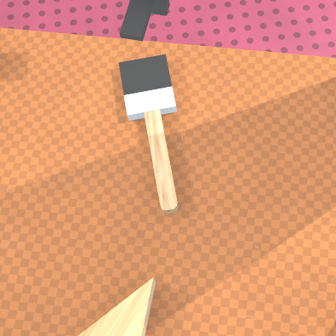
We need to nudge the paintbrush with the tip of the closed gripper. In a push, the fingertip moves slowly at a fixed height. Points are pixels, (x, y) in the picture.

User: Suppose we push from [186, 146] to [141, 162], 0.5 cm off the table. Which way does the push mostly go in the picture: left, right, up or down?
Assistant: left

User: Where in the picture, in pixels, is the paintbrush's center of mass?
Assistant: [152, 113]

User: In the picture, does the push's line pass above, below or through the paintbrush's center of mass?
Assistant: Below it

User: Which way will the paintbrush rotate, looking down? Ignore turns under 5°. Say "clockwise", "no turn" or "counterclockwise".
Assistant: clockwise
